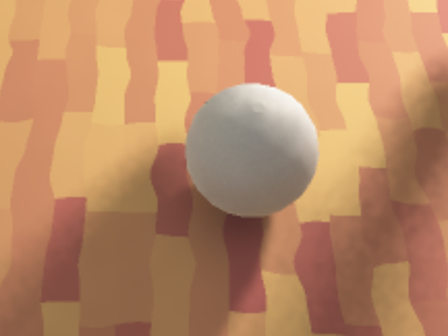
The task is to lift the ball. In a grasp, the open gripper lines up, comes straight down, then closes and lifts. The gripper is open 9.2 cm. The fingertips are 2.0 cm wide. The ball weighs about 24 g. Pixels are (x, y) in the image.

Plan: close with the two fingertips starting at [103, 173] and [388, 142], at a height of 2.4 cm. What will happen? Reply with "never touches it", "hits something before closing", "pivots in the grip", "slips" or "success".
success
